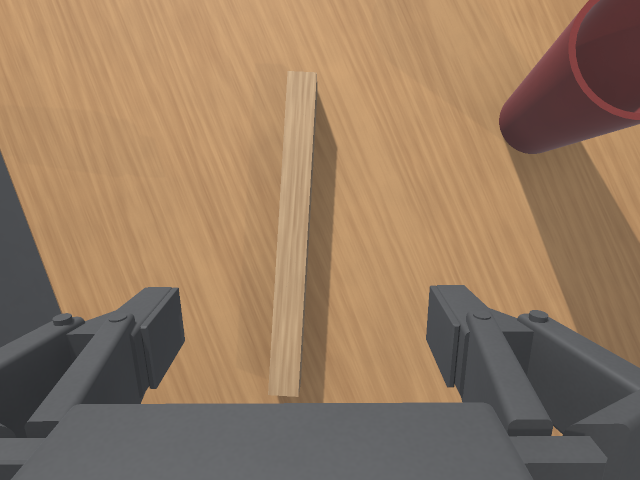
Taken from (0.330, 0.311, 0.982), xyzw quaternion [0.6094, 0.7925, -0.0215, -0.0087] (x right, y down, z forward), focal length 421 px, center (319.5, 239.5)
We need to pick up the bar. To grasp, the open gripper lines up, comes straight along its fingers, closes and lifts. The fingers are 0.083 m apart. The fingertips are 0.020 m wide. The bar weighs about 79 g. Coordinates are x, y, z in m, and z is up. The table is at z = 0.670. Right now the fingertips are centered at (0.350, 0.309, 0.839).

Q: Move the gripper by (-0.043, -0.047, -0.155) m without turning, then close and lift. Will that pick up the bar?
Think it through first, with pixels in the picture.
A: Open fingertips: (208, 209) and (324, 208)
Their height above the table: 0.014 m
Way in: clear.
The fingers overlap it by 0.021 m from their tips.
Width at the pads: 0.020 m
Once gripped, the pads press on it head-on.
Weight: about 79 g
Center of mass: (294, 232)
The pads can hold that.
Answer: Yes

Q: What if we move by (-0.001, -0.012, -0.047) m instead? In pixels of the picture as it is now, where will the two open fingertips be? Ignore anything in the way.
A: (193, 291) and (377, 289)

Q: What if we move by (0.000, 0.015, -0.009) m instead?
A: (230, 322) and (462, 320)

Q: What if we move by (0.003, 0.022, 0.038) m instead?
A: (211, 368) and (548, 366)

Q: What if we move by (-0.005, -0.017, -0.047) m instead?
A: (185, 280) and (369, 278)
